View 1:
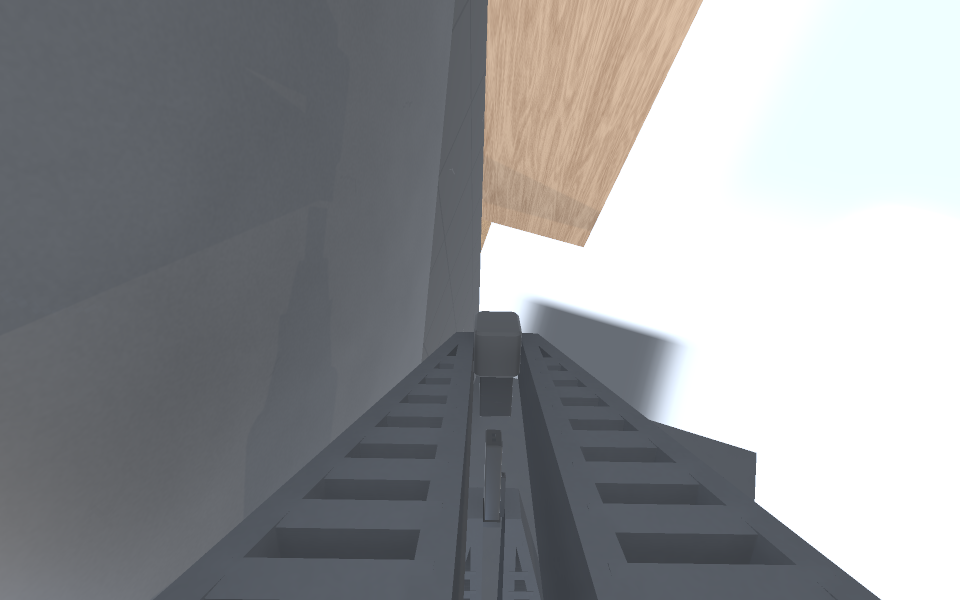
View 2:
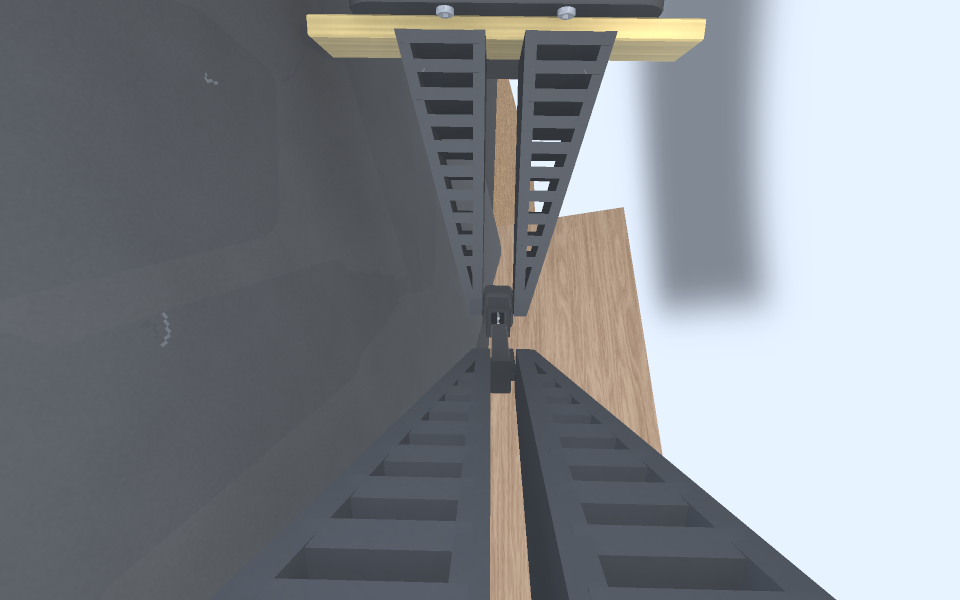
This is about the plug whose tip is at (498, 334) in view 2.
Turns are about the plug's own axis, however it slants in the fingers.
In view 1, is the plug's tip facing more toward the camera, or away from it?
Toward
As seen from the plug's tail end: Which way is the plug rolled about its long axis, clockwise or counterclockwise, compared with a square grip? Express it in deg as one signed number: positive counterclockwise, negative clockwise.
0
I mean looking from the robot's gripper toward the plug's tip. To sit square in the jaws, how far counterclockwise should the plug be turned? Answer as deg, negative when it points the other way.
0
